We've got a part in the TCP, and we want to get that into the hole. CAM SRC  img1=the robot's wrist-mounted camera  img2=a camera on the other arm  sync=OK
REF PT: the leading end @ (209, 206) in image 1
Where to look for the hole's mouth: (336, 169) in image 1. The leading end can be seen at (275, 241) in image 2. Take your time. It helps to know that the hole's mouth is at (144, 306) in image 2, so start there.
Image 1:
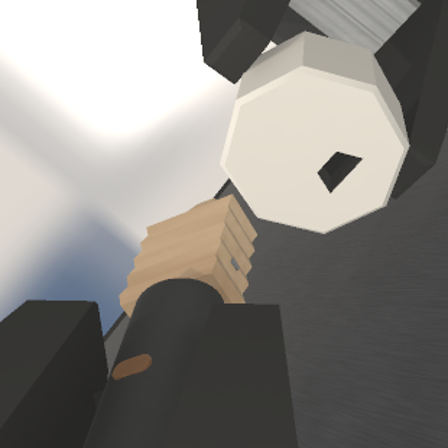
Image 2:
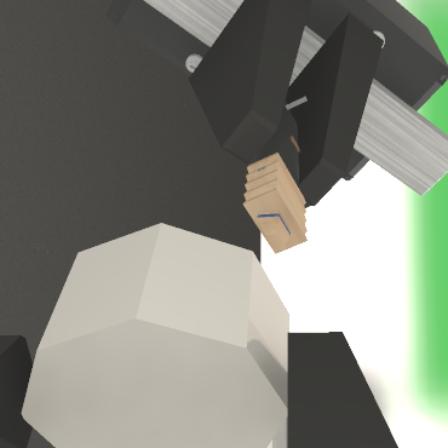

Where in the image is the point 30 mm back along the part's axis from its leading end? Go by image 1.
(155, 392)
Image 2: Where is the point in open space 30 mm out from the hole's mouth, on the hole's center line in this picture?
(177, 180)
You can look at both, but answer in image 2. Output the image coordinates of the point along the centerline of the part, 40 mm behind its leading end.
(278, 131)
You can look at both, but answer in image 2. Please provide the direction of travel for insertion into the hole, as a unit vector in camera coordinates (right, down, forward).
[0.02, 0.60, -0.80]
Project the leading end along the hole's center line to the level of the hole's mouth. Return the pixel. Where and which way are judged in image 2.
(273, 335)
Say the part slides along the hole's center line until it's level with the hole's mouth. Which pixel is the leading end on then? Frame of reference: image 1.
(227, 133)
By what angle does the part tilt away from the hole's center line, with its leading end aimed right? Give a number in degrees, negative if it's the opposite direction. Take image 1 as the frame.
1.2
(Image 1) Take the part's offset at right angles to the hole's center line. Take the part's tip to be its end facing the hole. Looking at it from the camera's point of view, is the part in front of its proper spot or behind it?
front
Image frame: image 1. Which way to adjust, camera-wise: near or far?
Far.
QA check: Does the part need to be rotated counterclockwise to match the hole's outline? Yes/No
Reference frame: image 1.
Yes
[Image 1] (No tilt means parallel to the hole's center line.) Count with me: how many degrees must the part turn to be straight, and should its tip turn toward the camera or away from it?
1.7 degrees, away from the camera.
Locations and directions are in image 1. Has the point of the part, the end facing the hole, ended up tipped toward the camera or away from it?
Toward the camera
